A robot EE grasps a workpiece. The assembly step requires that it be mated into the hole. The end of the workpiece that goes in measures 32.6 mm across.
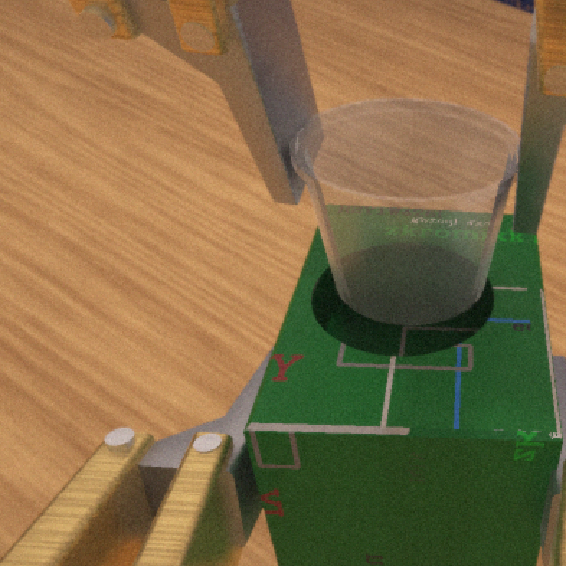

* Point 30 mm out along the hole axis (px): x=402, y=167
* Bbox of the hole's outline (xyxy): [311, 243, 493, 356]
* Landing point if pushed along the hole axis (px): x=411, y=278
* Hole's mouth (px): x=404, y=293
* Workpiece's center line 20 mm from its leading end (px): x=410, y=198
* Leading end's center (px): x=411, y=277
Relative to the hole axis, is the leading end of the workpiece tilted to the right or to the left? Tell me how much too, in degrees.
0°
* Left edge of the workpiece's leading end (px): x=336, y=277
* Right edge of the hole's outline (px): x=493, y=292
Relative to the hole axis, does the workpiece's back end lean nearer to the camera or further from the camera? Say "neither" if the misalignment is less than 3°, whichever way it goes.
neither
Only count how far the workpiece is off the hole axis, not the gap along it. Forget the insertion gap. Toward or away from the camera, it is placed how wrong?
Too far away from the camera
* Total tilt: 0°
